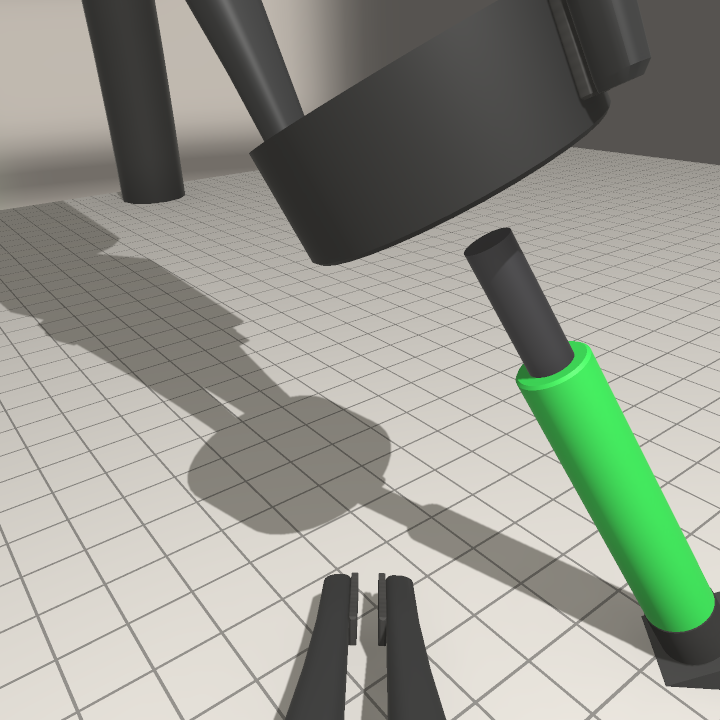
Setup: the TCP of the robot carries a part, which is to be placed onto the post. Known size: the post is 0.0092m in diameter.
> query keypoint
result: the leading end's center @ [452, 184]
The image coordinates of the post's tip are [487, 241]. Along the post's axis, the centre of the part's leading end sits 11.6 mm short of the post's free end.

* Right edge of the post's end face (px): [510, 228]
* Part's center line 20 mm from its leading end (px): [399, 75]
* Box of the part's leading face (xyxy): [314, 102, 611, 268]
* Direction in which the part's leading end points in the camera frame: [0.48, 0.82, 0.30]
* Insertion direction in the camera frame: [0.51, 0.79, 0.33]
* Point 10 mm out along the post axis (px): [461, 192]
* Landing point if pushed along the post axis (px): [482, 241]
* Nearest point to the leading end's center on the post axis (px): [456, 184]

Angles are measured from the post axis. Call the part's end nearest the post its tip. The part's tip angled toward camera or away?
toward

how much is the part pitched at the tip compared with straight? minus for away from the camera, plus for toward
+2.3°

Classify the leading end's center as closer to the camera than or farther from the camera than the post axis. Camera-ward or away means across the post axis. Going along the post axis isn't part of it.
Farther

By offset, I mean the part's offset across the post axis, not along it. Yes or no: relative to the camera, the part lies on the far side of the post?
Yes

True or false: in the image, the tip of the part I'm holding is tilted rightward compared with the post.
False

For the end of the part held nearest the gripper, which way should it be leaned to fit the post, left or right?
left

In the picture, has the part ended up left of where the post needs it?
Yes

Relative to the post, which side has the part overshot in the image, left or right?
Left
